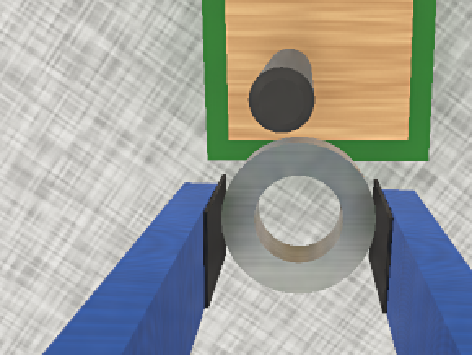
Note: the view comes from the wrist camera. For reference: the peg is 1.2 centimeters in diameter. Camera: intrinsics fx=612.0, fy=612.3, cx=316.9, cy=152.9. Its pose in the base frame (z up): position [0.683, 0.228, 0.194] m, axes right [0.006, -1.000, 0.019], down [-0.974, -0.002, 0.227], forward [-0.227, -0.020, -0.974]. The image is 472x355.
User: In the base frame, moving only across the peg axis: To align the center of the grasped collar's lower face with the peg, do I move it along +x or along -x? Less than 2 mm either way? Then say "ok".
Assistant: +x
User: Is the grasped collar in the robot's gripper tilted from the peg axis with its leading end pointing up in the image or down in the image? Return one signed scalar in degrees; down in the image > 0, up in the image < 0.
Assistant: 5
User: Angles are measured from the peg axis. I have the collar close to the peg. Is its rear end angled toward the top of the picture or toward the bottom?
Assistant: Top
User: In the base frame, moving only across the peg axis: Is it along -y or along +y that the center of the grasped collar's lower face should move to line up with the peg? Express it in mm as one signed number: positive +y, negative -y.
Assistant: 3.4
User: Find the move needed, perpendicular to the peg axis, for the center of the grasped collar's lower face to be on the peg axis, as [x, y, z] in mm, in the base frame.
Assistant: [15.4, 3.4, 0.0]
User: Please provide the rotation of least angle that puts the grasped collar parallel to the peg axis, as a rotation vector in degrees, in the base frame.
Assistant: [0, -5, 0]
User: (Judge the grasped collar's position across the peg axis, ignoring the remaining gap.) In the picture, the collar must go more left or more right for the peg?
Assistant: More left
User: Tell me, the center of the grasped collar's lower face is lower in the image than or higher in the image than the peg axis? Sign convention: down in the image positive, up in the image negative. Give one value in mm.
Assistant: 15.4
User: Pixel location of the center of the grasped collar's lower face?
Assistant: [299, 206]
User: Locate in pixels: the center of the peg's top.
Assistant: [281, 101]
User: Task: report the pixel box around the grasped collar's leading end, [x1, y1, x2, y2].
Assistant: [229, 136, 369, 273]
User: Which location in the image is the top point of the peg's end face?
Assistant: [280, 78]
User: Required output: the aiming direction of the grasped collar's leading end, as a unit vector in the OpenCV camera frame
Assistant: [-0.01, -0.14, 0.99]
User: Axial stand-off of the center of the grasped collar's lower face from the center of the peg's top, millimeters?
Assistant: Can't tell exactly from nearly end-on: roughly 9 to 21 mm. A side view would settle it.
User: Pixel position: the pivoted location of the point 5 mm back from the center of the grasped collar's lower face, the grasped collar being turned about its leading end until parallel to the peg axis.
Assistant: [299, 216]
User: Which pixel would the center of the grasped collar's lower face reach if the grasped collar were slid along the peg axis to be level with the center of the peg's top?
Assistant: [300, 185]
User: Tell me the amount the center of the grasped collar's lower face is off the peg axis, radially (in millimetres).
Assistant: 15.7 mm
